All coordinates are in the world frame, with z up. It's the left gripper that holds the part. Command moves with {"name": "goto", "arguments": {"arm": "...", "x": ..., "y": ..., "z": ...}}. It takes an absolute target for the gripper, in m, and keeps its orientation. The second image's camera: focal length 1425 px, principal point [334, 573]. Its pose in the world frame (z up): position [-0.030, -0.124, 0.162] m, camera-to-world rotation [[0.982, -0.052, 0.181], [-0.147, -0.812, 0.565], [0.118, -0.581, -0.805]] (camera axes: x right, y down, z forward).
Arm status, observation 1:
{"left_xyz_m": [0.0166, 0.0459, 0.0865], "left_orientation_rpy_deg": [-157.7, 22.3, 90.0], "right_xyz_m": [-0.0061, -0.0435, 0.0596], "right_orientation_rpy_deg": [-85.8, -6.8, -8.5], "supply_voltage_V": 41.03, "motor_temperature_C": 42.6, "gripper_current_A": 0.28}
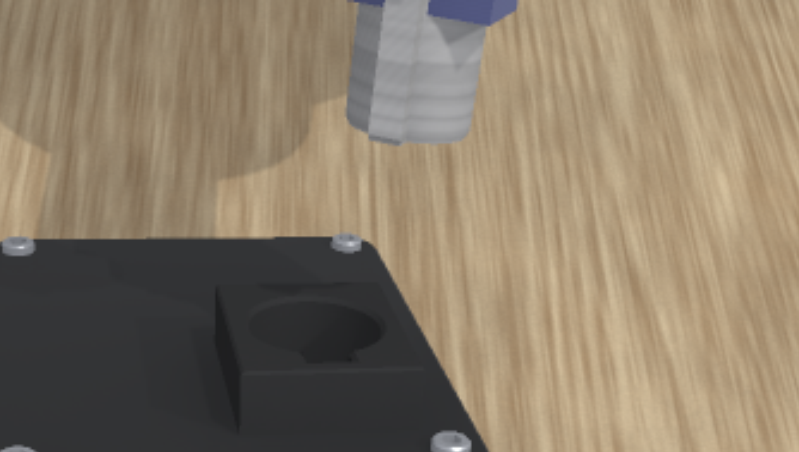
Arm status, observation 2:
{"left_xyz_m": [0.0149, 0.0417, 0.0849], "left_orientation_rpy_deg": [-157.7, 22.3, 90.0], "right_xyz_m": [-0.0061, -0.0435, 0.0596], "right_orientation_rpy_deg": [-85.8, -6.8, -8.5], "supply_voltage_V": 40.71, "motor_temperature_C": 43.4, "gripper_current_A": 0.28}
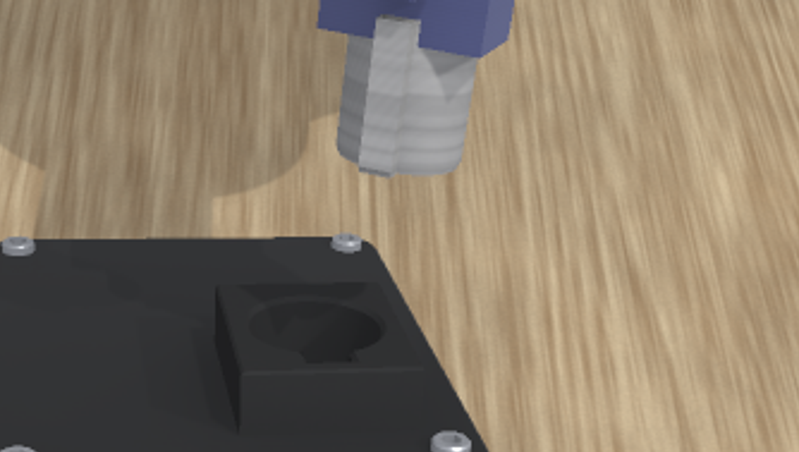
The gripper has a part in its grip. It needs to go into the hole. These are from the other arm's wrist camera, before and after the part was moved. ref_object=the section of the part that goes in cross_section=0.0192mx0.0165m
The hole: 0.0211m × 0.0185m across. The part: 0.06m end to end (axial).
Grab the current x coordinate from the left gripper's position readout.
0.0149

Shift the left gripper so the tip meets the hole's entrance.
{"name": "goto", "arguments": {"arm": "left", "x": 0.0050, "y": 0.0330, "z": 0.0638}}
